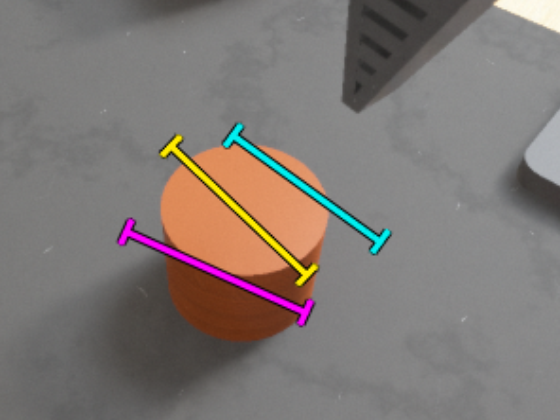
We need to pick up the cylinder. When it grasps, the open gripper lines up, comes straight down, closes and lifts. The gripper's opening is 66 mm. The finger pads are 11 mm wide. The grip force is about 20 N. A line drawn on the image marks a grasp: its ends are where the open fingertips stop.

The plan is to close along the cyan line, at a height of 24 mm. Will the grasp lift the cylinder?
No
